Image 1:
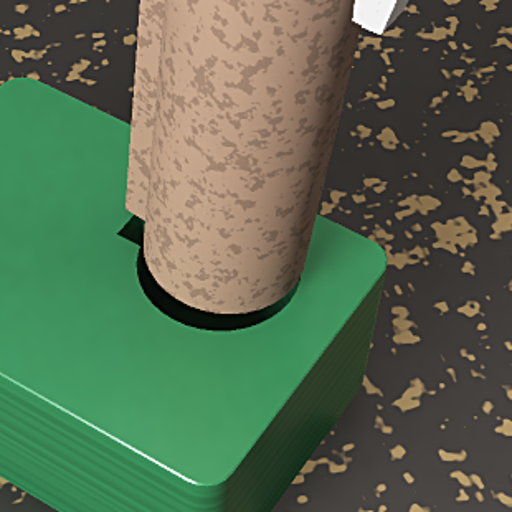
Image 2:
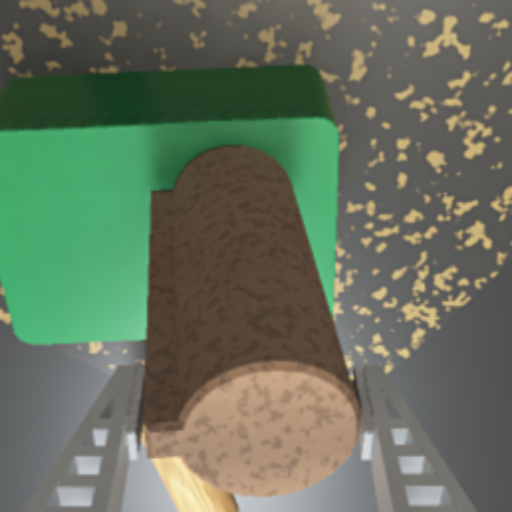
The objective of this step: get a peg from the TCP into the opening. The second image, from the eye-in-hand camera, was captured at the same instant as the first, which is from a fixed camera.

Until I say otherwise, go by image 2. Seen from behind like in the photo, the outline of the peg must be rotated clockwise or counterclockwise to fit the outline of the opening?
counterclockwise
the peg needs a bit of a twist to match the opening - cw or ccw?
ccw
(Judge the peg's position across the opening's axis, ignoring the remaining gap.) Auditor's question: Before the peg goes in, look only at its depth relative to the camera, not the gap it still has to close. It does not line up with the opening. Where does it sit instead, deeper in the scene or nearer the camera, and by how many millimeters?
Nearer the camera, 1.9 mm
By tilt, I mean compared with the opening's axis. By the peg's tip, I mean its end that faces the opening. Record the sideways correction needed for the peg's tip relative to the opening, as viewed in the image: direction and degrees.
Right, 3.8°
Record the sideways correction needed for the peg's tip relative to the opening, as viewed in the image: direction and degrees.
Right, 3.8°
